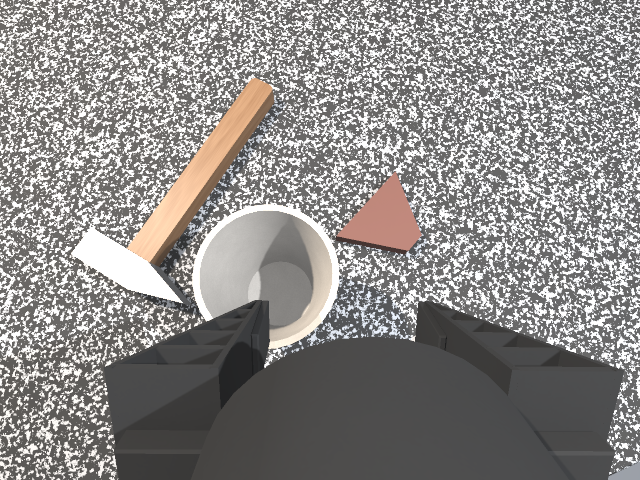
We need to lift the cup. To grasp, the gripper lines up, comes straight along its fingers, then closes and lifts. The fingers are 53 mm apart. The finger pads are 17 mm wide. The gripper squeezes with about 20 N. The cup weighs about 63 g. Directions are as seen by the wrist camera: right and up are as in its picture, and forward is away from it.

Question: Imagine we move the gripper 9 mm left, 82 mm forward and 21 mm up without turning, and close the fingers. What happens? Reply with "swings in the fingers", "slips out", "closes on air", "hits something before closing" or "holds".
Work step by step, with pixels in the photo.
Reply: Open fingertips: [271, 254] and [364, 255]
Their height above the table: 73 mm
Way in: clear.
The fingers overlap it by 21 mm from their tips.
Width at the pads: 11 mm
Once gripped, the pads press on it about 10° from head-on.
Weight: about 63 g
Center of mass: [274, 285]
The pads can hold that.
Answer: holds

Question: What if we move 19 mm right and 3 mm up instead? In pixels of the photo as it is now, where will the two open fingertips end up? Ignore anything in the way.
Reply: [321, 314] and [468, 315]

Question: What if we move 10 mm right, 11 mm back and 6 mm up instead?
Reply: [293, 309] and [452, 310]
